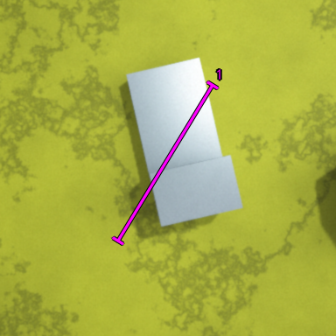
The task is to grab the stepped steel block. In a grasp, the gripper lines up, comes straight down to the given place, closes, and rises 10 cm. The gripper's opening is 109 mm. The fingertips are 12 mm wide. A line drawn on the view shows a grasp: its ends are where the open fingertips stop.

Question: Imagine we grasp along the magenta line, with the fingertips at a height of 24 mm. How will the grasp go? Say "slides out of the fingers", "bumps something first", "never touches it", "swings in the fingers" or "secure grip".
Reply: slides out of the fingers
